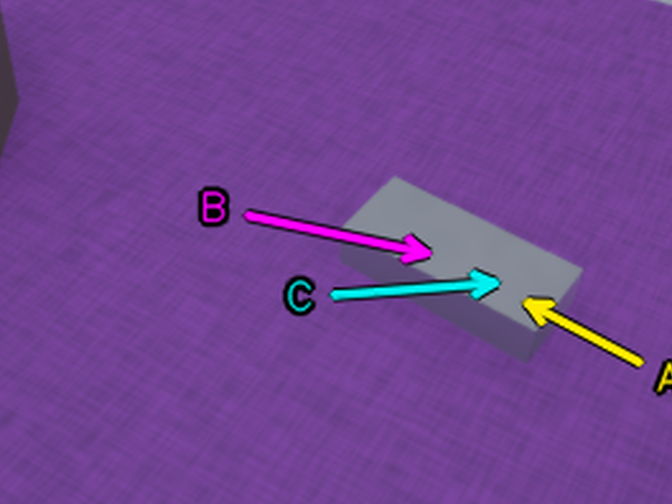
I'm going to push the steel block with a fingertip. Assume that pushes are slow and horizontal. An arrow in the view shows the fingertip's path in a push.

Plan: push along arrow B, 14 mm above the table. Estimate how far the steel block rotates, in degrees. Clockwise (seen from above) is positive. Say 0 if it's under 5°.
0
